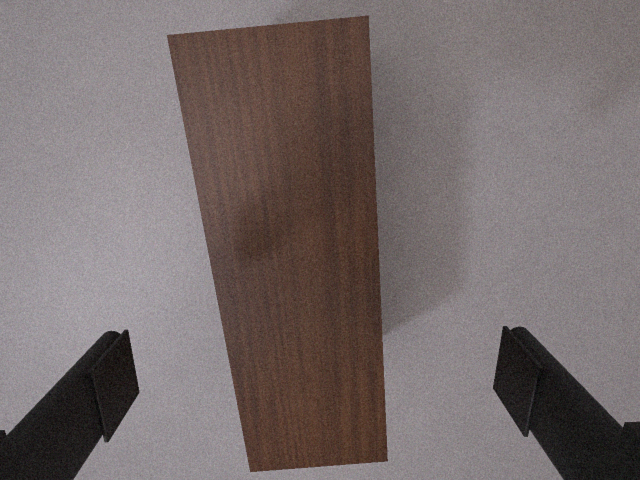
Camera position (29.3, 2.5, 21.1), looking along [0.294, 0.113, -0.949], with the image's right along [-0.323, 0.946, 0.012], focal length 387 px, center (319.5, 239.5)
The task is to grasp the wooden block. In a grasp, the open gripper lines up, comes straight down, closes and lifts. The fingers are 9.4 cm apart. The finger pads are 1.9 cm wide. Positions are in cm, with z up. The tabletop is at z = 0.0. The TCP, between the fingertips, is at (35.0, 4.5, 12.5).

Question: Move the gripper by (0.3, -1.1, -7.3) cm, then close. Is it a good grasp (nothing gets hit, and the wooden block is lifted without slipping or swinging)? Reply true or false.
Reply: true

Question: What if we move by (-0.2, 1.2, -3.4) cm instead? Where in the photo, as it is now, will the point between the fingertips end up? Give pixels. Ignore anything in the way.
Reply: (352, 303)

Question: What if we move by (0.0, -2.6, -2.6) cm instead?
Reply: (239, 287)

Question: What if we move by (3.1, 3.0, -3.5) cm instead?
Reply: (365, 392)

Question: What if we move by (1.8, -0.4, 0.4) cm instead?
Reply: (282, 420)

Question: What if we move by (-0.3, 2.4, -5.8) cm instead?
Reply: (373, 282)

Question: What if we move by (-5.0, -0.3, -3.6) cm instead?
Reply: (360, 155)

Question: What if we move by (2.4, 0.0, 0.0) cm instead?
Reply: (289, 429)
